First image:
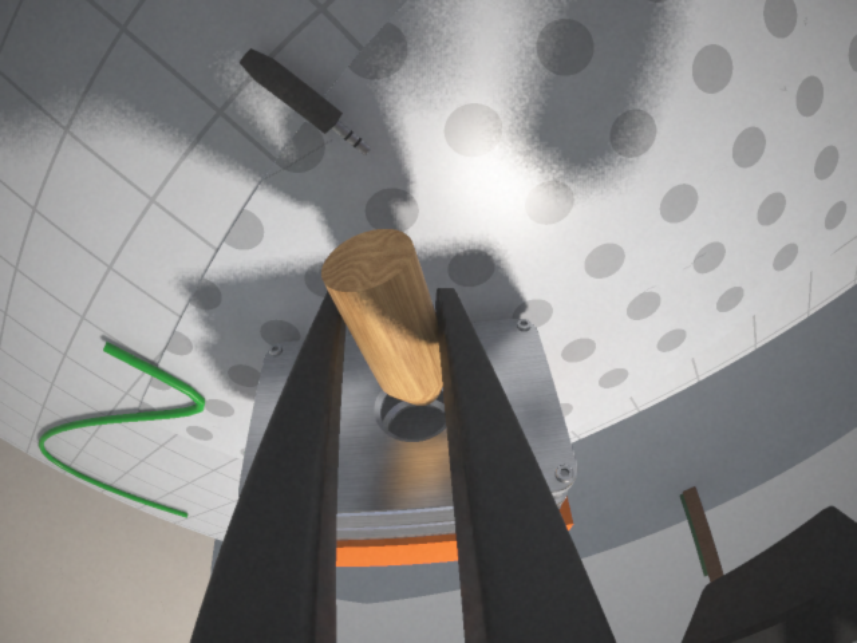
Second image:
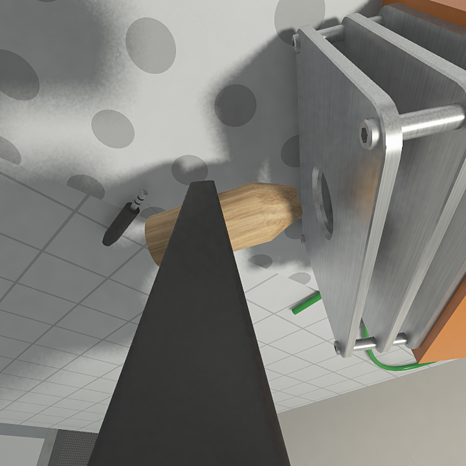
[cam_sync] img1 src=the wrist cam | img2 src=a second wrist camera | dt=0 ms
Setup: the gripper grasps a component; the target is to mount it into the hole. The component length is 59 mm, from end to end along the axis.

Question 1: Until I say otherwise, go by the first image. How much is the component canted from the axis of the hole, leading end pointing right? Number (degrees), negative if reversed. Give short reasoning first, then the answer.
Leading end at x=423, y=391
50 mm back along its center line: x=377, y=285
If it were straight, that would be at x=407, y=279
The difference has a component of 29.7 px left
At about 3.86 px/mm, that's 29.7 / 3.86 = 7.7 mm
Its tail end leans asin(7.7 / 50) = 9° that way, so its leading end points right
Final answer: 9

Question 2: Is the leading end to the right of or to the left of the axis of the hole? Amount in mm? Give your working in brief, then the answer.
Leading end at x=423, y=391, hole at x=414, y=406
Gap along the axis ≈ 8.9 mm
Pushed straight in, it lands at x=426, y=406
Its miss has a component of 11.5 px right
Scale that way ≈ 2.79 px/mm
Offset = 11.5 / 2.79 = 4.1 mm
Final answer: Right, 4.1 mm

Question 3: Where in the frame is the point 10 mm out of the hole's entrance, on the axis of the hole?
x=411, y=390

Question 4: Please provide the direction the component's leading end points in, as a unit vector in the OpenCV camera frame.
[0.24, 0.67, 0.71]

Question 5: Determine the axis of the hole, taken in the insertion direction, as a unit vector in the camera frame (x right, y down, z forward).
[0.08, 0.69, 0.72]

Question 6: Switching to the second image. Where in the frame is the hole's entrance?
x=321, y=202

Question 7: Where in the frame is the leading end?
x=298, y=199

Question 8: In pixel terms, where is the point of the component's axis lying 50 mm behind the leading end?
x=180, y=236

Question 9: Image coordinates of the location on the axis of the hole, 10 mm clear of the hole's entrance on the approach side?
x=296, y=207

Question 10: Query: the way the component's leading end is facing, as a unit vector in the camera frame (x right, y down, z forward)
[0.94, -0.29, -0.20]

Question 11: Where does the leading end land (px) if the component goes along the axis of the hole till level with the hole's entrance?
x=322, y=195

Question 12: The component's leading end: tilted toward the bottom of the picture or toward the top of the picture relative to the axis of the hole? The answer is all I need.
Up

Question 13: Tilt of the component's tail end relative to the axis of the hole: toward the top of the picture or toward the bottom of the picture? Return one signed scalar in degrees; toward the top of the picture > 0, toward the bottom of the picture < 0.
-7
